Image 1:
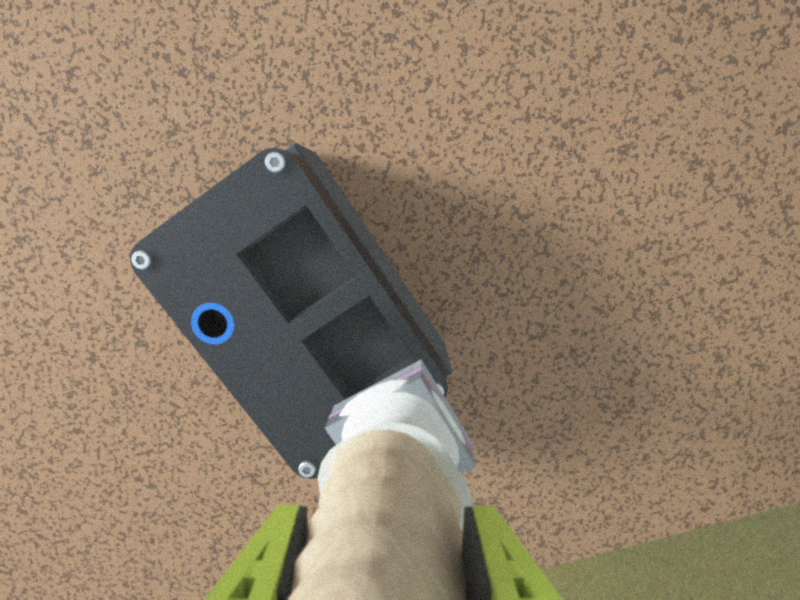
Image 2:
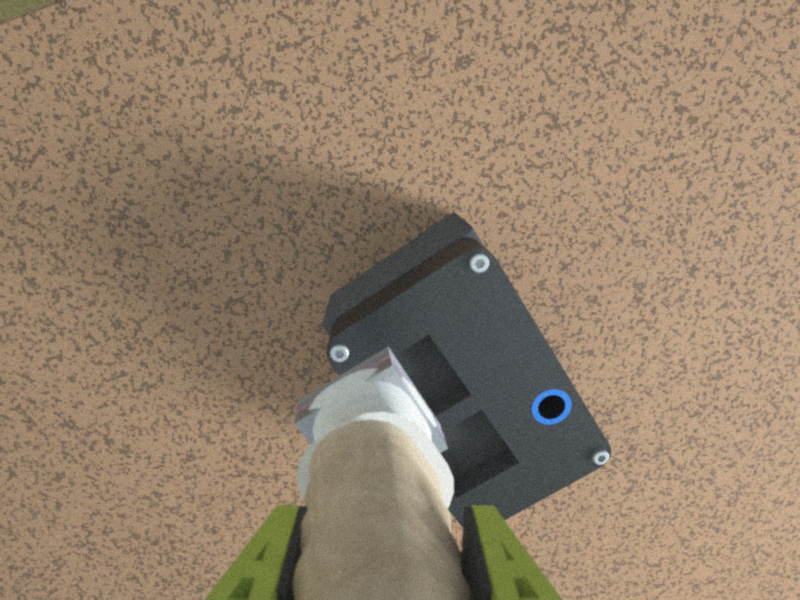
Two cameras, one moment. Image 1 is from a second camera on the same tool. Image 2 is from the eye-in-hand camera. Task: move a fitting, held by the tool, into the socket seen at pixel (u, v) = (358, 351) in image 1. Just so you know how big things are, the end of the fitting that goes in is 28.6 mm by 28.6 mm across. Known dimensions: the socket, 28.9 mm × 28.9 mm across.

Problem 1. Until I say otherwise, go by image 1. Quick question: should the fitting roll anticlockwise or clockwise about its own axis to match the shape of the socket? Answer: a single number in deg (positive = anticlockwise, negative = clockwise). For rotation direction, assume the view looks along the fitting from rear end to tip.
2.9

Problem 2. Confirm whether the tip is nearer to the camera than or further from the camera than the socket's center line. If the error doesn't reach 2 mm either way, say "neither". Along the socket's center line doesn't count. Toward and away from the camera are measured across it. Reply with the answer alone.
Further

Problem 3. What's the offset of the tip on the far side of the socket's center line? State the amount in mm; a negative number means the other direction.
7.7

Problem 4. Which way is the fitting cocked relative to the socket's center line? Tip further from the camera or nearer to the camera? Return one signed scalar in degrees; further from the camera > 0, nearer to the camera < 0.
-2.4

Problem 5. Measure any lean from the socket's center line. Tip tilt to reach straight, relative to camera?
2.4° away from the camera.

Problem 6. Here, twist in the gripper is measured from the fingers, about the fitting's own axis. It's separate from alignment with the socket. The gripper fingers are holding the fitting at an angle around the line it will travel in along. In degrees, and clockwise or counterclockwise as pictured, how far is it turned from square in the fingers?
32.0 degrees, counterclockwise

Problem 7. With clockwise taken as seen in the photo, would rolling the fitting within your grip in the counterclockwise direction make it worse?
Yes

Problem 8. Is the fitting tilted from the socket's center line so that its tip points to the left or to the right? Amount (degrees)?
Right, 2.5°

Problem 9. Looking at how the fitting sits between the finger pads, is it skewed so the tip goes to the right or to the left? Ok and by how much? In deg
Right, 4.8°
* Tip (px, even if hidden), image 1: [403, 421]
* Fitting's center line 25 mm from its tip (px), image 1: [397, 475]
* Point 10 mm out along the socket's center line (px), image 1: [355, 362]
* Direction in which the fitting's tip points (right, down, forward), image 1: [0.06, -0.25, 0.96]
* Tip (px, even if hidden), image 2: [371, 409]
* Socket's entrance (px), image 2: [416, 386]
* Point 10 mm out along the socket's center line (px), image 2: [419, 401]
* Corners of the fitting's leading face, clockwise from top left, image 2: [303, 397], [386, 347], [435, 420], [356, 466]
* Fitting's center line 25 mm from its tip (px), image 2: [375, 464]
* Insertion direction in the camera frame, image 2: [-0.05, -0.32, 0.95]
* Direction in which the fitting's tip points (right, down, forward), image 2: [-0.10, -0.28, 0.95]
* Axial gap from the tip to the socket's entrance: 30.4 mm
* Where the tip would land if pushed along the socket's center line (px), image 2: [371, 361]
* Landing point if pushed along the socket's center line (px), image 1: [404, 379]

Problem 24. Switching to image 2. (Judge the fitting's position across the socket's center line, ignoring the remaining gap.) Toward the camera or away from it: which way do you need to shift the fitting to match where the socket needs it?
Away
